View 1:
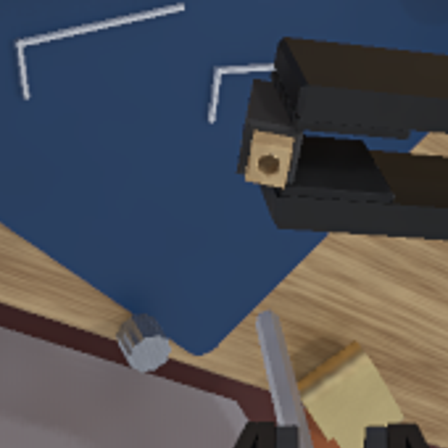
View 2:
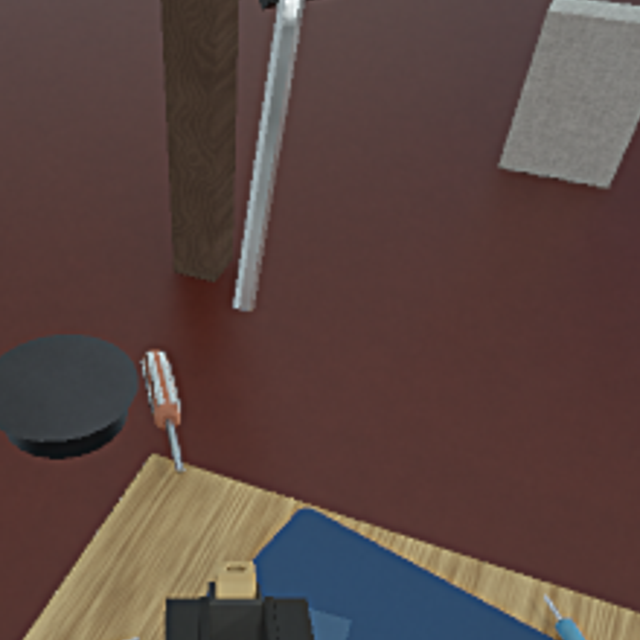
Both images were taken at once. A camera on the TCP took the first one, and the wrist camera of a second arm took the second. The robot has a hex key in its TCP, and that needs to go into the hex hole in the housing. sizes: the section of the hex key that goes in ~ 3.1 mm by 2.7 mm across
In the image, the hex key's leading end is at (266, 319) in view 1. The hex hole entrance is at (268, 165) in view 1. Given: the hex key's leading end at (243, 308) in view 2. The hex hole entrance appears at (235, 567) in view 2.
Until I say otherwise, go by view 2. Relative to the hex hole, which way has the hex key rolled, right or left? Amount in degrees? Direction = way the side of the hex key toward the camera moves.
Unclear from this view: somewhere between 7.0 degrees left and 28.0 degrees right. A closer look or another angle would help.
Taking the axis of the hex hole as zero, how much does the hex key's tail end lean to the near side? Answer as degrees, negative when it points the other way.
7.6
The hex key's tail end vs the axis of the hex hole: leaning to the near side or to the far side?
Near side
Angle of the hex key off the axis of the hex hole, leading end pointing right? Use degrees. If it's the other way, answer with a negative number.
-7.4
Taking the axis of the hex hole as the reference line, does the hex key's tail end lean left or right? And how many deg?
7.4 degrees right
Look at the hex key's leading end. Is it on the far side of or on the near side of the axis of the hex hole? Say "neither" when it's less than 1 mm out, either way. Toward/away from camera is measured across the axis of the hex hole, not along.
Near side
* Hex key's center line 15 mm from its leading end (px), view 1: (281, 378)
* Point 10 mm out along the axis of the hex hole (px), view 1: (265, 194)
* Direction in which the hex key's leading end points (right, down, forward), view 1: [-0.13, -0.27, 0.95]
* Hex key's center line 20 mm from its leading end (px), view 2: (268, 151)
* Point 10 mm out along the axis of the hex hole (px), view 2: (237, 516)
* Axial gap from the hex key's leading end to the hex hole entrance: 44.1 mm
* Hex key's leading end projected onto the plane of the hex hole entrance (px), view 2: (234, 572)
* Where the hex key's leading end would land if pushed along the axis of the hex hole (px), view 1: (280, 170)
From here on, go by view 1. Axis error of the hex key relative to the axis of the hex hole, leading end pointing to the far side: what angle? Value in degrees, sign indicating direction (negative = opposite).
6.1
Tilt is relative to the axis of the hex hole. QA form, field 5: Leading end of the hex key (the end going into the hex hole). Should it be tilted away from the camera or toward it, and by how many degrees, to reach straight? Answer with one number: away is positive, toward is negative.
-6.1°
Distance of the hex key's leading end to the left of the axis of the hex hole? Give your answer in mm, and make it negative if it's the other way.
-2.0
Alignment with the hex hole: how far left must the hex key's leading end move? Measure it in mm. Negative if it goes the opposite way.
2.0
